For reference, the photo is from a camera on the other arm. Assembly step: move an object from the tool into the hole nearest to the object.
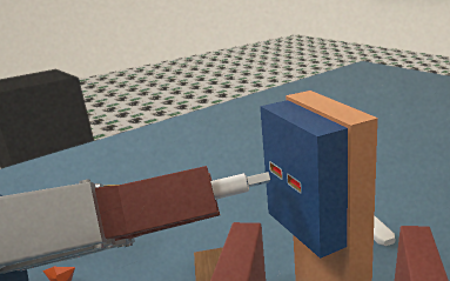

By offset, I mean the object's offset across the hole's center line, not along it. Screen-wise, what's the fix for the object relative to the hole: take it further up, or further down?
Take it further up on the screen.
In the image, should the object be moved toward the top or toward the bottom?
Top
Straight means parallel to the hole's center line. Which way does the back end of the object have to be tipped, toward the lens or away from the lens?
Toward the lens
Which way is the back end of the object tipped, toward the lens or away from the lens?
Away from the lens
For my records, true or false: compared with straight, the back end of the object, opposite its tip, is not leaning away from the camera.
False
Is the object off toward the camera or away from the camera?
toward the camera
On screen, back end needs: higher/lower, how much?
Lower, 4°
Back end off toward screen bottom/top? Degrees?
Toward screen top, 4°
